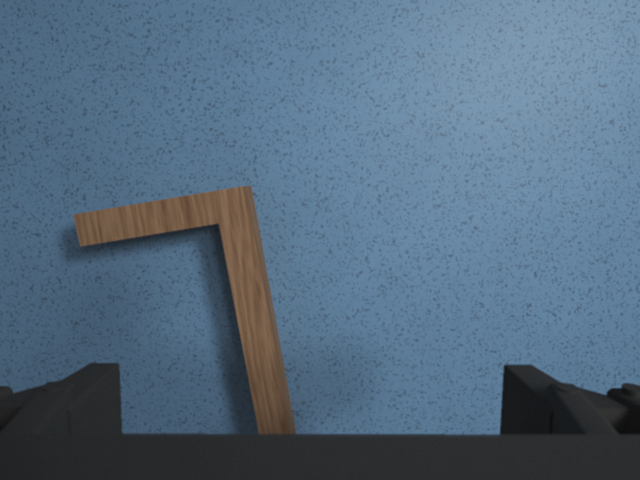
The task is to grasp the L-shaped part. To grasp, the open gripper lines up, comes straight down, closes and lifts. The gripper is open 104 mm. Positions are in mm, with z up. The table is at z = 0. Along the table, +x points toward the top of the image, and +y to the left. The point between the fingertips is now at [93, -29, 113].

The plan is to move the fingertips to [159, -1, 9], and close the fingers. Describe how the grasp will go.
It slips out as the fingers close.

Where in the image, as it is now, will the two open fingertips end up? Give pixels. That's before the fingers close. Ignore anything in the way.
[145, 170] and [361, 172]

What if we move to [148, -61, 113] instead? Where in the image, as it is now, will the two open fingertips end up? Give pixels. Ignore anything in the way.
[233, 196] and [631, 200]

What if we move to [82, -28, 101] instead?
[132, 418] and [478, 418]

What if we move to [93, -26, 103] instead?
[122, 385] and [475, 386]
